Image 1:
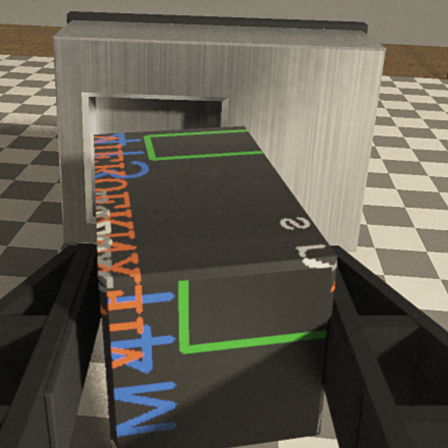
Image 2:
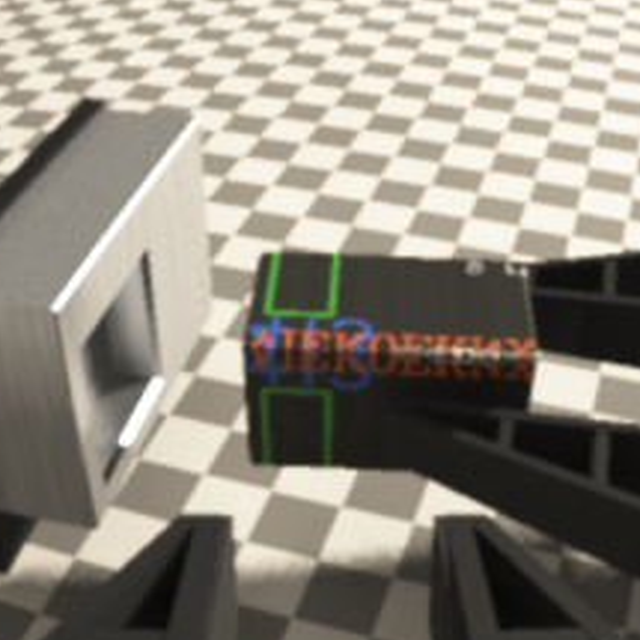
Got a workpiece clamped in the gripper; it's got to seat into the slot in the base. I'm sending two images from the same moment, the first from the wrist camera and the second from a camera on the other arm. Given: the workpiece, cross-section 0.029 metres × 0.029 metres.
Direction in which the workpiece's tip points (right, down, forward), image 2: [-1.00, -0.04, 0.03]

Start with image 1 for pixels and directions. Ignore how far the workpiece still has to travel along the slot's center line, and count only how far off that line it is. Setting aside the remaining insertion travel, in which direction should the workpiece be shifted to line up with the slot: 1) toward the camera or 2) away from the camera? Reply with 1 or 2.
2

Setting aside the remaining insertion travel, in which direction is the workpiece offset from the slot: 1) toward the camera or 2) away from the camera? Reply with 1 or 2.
1
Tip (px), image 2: [253, 357]
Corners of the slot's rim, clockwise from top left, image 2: [146, 256], [160, 379], [106, 478], [83, 350]
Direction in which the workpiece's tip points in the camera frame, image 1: [-0.17, -0.38, 0.91]
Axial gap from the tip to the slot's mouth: 24.4 mm

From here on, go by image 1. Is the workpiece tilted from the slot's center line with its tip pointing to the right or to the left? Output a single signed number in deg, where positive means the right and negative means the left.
-10

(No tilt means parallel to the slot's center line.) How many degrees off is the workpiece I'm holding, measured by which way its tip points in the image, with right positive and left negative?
-10°
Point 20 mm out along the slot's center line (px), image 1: [147, 198]
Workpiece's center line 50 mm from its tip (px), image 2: [516, 367]
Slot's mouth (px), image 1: [154, 163]

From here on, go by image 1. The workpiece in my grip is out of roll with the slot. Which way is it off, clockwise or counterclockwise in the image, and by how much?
Counterclockwise, by 2°.
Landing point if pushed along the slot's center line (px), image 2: [133, 340]
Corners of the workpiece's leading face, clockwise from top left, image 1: [98, 137], [238, 129], [235, 249], [106, 261]
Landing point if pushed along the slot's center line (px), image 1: [176, 153]
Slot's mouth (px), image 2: [125, 366]
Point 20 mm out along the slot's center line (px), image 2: [223, 381]
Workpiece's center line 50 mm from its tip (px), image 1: [219, 362]
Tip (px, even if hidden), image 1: [171, 196]
